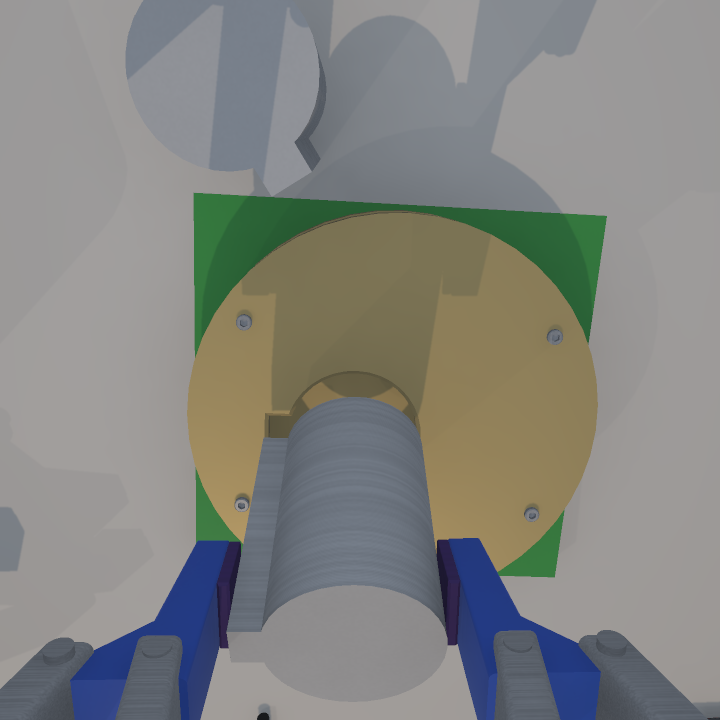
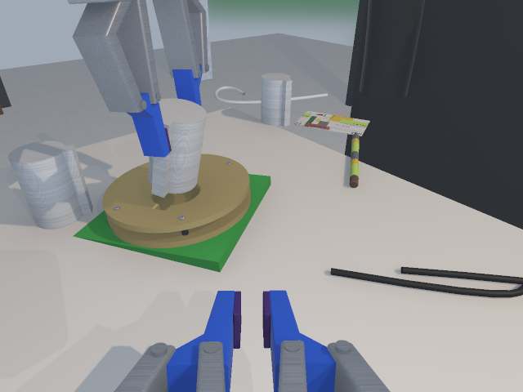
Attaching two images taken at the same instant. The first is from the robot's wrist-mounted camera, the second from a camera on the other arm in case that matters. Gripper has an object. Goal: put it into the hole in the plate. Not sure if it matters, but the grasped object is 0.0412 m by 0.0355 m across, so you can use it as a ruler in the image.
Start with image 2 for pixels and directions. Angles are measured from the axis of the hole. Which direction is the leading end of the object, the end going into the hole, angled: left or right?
left
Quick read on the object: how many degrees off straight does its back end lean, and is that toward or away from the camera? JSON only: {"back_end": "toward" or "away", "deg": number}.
{"back_end": "toward", "deg": 10.6}
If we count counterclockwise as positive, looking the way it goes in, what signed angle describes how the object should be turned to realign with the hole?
-2.6°
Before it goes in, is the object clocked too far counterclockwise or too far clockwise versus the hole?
counterclockwise
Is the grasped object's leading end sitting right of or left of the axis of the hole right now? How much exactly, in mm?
0.0 mm
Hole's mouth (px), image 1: x=353, y=436
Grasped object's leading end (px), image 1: x=354, y=452
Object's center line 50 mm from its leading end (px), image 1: x=353, y=618
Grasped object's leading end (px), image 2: x=173, y=178
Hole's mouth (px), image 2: x=176, y=192
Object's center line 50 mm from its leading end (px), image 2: x=178, y=118
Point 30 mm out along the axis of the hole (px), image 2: x=168, y=156
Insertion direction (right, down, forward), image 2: [0.06, 0.86, 0.51]
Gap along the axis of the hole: 11.5 mm
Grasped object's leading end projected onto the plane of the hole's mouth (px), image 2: x=176, y=191
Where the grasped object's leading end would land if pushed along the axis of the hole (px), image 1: x=353, y=435
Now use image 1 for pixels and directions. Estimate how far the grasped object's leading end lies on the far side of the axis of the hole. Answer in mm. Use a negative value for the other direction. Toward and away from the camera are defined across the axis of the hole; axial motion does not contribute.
0.0
